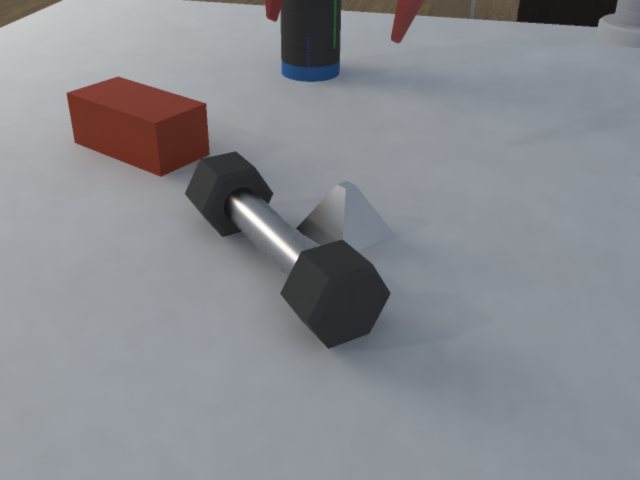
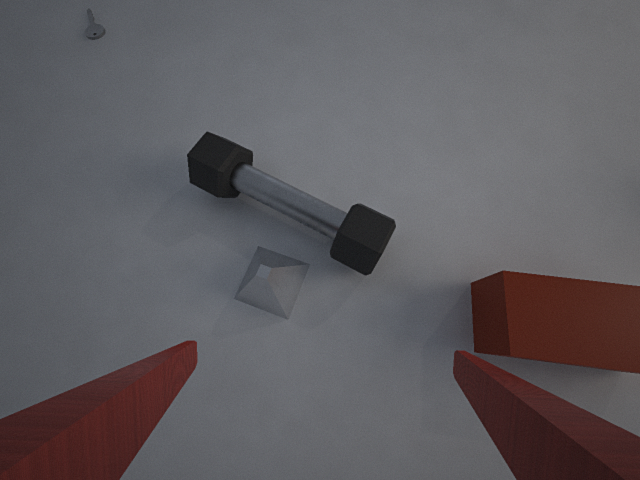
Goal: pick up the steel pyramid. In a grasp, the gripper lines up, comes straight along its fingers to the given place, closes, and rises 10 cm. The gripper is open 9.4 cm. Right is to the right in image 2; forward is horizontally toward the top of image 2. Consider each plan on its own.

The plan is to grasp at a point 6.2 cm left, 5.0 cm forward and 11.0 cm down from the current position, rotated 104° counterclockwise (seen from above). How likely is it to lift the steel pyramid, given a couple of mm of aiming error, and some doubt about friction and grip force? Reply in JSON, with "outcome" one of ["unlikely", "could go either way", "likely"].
{"outcome": "unlikely"}

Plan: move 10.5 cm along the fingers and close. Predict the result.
A finger hits the steel pyramid on the way in.

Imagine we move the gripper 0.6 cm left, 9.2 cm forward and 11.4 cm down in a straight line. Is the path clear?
No.

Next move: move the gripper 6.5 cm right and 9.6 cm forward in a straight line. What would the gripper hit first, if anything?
Nothing
